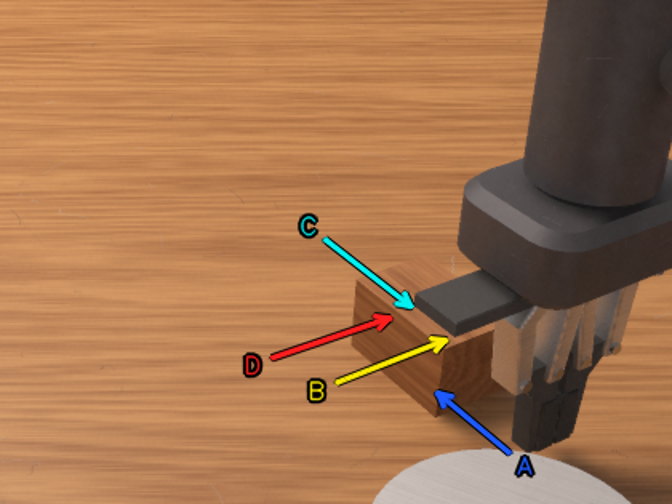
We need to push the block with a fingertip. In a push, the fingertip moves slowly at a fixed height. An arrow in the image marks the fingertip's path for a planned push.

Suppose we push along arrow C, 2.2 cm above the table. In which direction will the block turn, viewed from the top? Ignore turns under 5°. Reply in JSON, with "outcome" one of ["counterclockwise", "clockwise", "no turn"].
{"outcome": "no turn"}
